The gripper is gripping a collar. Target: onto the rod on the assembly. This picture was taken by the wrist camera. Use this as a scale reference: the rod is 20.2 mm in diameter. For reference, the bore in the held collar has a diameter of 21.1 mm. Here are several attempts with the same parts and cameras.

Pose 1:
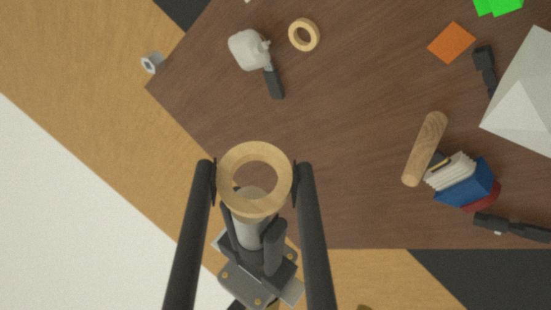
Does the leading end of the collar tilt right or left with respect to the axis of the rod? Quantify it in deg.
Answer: 3 deg right
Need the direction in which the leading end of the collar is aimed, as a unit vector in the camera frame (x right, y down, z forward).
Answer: [0.03, 0.40, 0.92]
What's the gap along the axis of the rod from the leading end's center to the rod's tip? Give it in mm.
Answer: 19 mm

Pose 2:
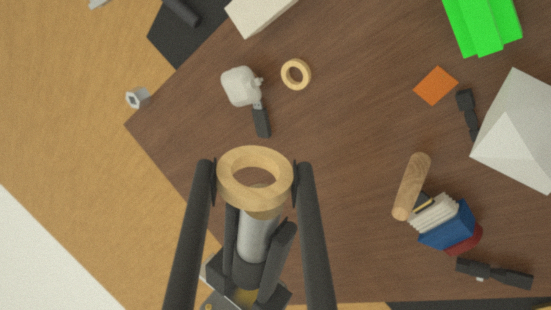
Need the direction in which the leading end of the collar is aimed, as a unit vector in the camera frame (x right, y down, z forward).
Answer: [-0.12, 0.75, 0.65]
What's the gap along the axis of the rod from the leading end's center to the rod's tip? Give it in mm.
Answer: 12 mm
